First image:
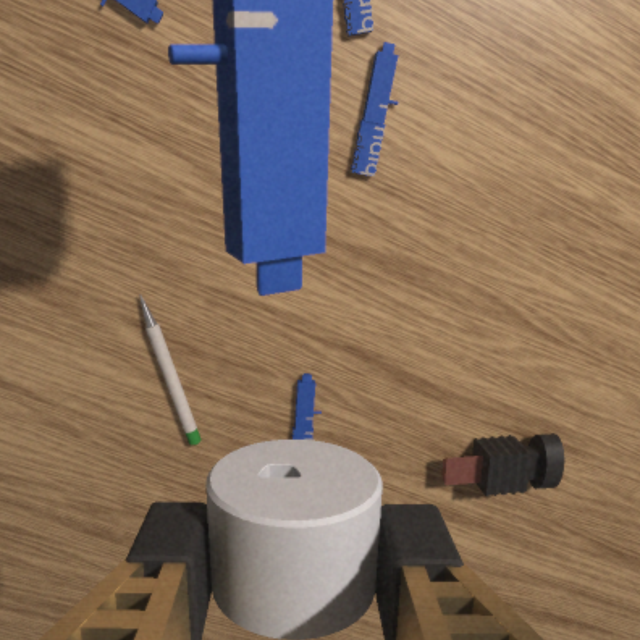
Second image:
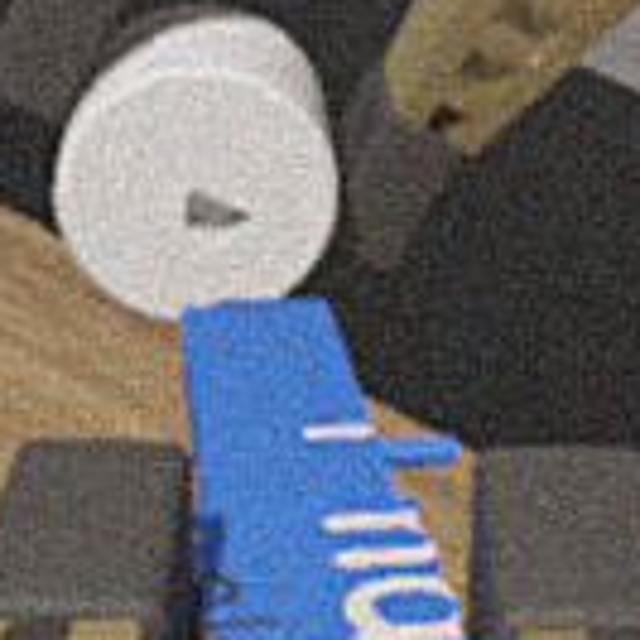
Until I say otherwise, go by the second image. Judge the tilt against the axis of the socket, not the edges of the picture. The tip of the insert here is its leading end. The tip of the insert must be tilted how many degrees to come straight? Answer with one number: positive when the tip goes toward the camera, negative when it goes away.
+8°

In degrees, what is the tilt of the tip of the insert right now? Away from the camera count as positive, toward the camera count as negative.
+8°

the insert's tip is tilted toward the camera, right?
no

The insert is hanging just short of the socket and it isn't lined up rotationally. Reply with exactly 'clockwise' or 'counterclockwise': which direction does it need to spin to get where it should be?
clockwise

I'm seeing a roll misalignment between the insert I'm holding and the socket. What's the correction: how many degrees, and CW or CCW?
27° CW

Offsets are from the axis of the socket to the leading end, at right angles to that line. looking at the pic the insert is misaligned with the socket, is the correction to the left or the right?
to the left

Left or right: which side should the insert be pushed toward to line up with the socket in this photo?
left

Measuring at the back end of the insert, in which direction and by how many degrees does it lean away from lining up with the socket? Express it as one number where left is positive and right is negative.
-4°

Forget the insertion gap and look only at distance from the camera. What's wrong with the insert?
Too close to the camera.
